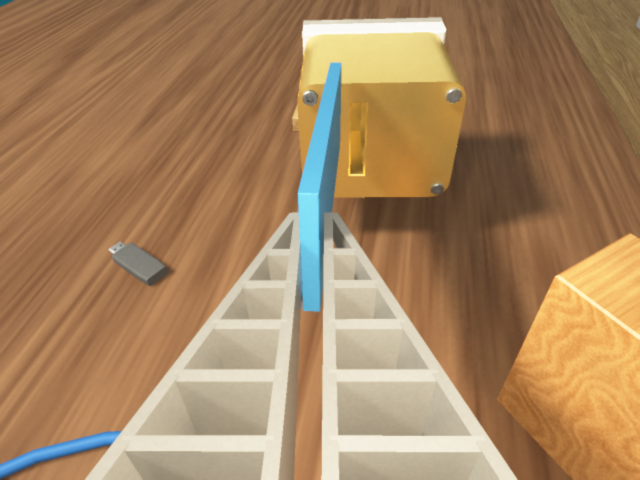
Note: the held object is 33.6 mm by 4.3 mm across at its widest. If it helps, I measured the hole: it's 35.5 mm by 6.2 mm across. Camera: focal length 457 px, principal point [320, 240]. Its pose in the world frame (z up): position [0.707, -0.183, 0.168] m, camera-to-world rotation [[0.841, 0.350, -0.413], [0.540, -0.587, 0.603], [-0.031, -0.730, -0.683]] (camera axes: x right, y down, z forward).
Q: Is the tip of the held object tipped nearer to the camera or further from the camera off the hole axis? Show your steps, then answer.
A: If it were straight, the held object would be seen about 27° from end-on
It's seen about 20° from end-on
Its rear end leans 27 - 20 = 7° nearer to the camera, so its tip points further from the camera
=> further
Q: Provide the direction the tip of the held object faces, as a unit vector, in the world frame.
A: [-0.47, 0.88, -0.13]
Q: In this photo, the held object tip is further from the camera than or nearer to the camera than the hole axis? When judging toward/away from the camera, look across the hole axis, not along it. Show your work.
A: Tip at [335, 105], hole at [357, 141]
Gap along the axis ≈ 4.7 mm
Pushed straight in, it lands at [335, 100]
Its miss has a component of 41.9 px nearer to the camera
Scale that way ≈ 2.14 px/mm
Offset = 41.9 / 2.14 = 19.6 mm
=> nearer
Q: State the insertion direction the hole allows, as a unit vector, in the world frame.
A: [-0.52, 0.86, 0.00]
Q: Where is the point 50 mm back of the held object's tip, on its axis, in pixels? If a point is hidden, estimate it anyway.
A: [326, 161]
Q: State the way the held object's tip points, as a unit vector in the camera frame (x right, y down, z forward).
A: [0.09, -0.58, 0.81]
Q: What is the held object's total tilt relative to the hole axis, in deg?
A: 8 degrees
